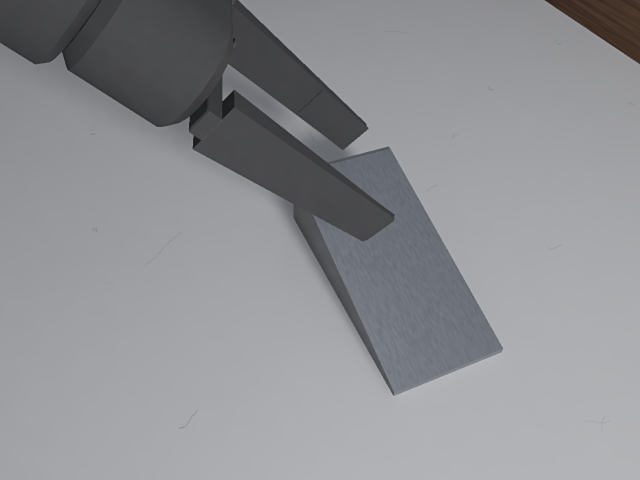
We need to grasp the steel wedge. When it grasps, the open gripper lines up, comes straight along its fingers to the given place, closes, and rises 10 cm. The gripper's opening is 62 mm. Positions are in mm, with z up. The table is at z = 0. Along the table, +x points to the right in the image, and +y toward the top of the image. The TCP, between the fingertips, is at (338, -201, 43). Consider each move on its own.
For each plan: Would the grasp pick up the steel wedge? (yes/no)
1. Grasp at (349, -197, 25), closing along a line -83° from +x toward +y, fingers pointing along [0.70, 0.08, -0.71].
no
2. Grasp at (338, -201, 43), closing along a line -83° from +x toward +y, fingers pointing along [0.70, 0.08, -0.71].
no
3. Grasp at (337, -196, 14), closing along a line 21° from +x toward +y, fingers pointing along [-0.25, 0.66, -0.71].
yes
